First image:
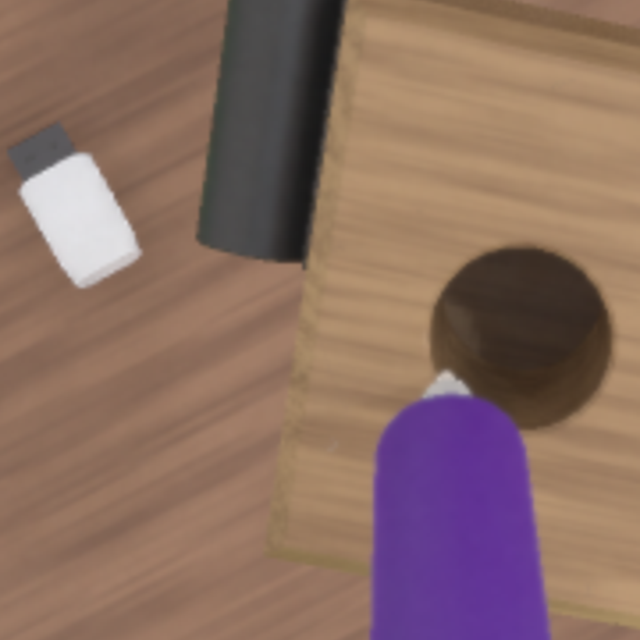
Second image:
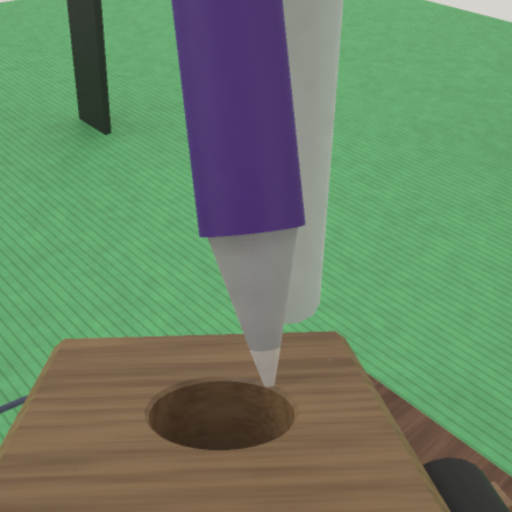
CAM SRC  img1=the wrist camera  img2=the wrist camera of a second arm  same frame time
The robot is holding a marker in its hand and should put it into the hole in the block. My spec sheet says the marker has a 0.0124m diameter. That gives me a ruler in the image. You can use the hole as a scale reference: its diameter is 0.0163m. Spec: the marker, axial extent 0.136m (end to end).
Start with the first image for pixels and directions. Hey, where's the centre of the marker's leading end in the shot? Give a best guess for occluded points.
(446, 378)
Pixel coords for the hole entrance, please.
(520, 341)
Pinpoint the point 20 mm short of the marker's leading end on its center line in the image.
(451, 473)
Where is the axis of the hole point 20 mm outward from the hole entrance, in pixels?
(518, 390)
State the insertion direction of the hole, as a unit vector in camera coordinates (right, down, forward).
[-0.01, -0.40, 0.92]
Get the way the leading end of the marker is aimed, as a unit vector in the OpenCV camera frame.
[-0.07, -0.55, 0.83]
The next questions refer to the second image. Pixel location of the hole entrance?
(221, 408)
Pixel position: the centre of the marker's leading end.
(269, 385)
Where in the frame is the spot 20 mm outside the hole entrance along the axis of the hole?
(218, 235)
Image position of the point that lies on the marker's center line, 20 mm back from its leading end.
(250, 218)
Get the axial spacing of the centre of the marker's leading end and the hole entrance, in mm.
0.6 mm
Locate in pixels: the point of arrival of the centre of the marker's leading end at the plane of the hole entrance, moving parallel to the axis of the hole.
(269, 389)
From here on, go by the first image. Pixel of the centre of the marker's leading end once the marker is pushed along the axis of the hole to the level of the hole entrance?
(446, 376)
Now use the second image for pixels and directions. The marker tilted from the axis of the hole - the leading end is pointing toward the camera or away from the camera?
Toward
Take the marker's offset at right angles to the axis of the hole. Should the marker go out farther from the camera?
No
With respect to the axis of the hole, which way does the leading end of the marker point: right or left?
Right
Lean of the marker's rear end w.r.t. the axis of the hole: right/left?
Left
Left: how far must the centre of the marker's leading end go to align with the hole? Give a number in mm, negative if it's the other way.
+5.5
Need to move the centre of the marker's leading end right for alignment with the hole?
No
